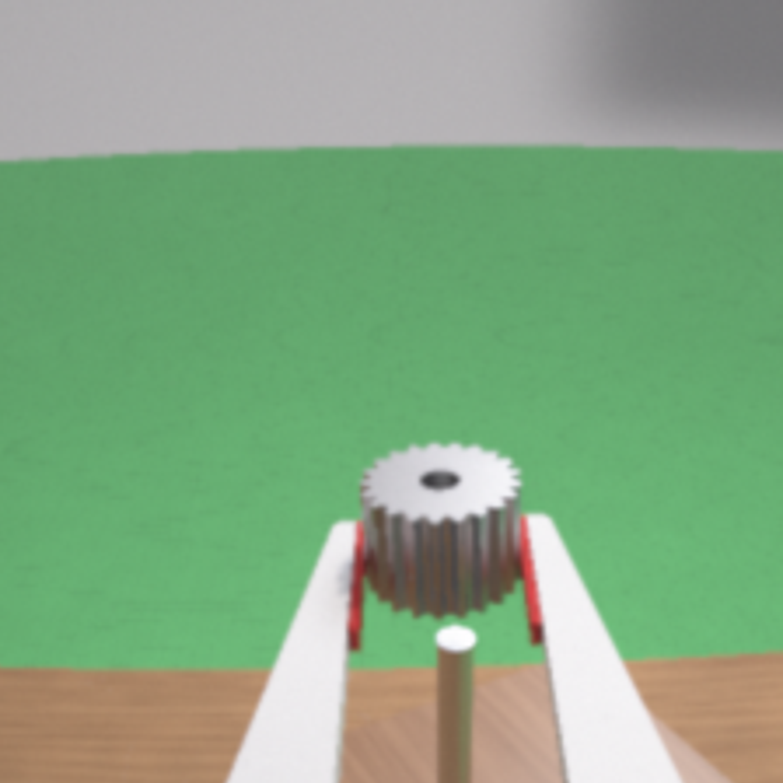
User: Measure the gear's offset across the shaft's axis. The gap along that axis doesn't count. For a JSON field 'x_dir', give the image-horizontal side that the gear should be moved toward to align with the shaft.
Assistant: right
